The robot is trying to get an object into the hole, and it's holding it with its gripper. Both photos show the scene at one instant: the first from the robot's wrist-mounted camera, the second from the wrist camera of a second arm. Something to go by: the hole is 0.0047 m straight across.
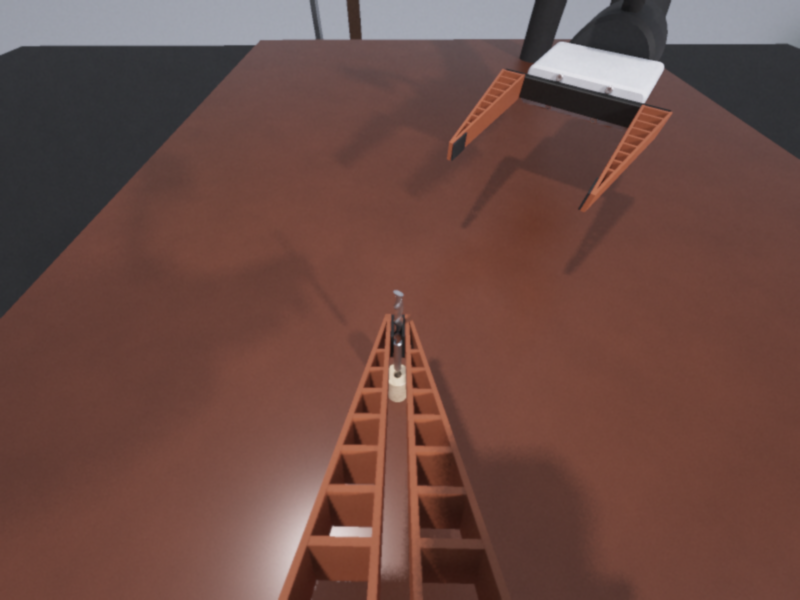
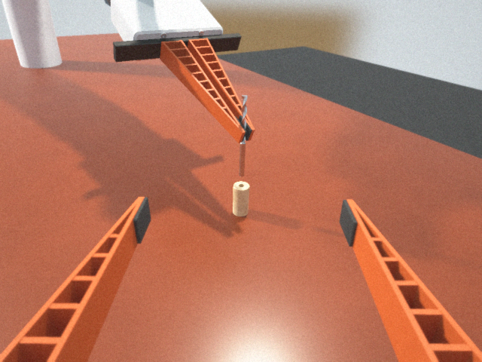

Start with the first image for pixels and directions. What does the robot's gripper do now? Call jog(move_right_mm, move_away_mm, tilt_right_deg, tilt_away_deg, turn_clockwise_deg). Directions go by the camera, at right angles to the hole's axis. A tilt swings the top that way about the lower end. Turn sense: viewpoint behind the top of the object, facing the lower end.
jog(0.0, 0.3, 0, 0, 0)
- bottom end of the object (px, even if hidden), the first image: [397, 367]
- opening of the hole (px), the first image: [397, 374]
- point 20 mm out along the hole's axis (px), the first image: [397, 357]
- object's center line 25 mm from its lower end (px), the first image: [397, 344]
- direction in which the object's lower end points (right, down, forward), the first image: [0.00, 0.60, 0.80]
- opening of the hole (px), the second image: [241, 185]
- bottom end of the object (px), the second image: [241, 175]
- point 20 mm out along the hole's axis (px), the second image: [242, 163]
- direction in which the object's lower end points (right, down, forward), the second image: [-0.03, 0.85, 0.53]
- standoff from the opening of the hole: 8.8 mm
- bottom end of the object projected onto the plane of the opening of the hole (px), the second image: [241, 185]
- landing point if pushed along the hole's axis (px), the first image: [397, 374]
